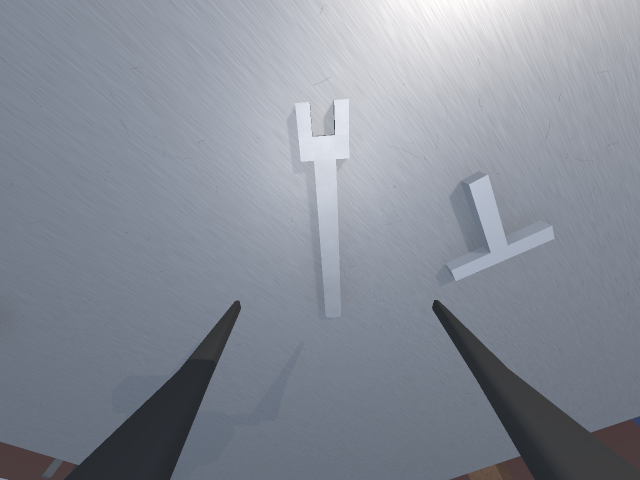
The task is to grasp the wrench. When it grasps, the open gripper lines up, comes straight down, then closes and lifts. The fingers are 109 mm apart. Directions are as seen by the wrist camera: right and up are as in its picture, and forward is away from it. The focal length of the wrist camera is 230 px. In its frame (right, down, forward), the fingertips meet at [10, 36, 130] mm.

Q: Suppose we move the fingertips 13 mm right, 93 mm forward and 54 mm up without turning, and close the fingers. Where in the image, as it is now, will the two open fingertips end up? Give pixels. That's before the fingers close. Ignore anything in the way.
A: [286, 221] and [398, 221]

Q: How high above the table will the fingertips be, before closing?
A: 6 mm

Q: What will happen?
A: It's held firmly, and lifts cleanly.

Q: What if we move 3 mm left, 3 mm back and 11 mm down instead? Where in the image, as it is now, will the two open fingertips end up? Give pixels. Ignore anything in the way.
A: [233, 325] and [430, 325]

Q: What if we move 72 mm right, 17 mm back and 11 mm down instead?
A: [374, 336] and [596, 336]

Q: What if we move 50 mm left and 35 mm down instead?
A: [151, 366] and [343, 365]

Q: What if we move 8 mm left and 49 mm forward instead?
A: [252, 286] and [392, 286]

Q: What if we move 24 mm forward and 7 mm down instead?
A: [252, 304] and [414, 303]

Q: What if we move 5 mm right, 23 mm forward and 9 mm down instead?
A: [260, 308] and [423, 307]

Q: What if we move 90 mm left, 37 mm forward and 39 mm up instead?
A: [133, 236] and [284, 236]

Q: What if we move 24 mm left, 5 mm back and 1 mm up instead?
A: [192, 305] and [392, 305]
